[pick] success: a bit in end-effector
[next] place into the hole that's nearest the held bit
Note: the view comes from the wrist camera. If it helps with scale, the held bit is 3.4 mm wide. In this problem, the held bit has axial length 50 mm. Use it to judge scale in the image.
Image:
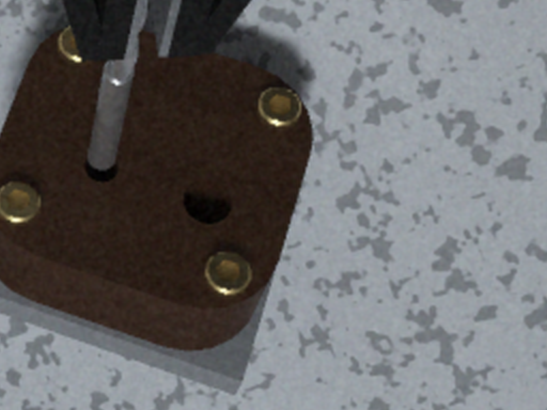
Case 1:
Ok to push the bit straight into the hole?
Yes. It's lined up and straight, so slide it straight in.
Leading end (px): (101, 158)
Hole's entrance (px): (101, 166)
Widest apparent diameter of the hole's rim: 35 px
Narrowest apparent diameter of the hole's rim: 31 px
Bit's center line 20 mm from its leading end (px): (116, 80)
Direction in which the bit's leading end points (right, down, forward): [0.00, 0.47, 0.88]
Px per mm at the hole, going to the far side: 7.1
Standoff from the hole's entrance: 2.2 mm
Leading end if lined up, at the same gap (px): (103, 159)
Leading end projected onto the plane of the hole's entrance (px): (99, 166)
